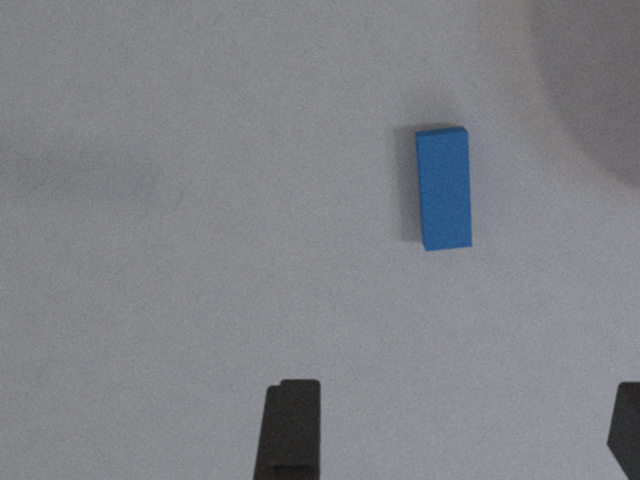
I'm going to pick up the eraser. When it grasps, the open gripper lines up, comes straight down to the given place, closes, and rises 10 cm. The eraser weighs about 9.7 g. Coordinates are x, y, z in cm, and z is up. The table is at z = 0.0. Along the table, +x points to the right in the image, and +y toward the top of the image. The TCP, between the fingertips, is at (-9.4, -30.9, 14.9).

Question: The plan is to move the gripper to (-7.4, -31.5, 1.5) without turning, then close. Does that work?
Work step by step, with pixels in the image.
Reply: Open fingertips: (370, 237) and (527, 238)
Their height above the table: 1.5 cm
Way in: clear.
Between the pads: nothing. They close 0.4 cm short of it.
Answer: No.
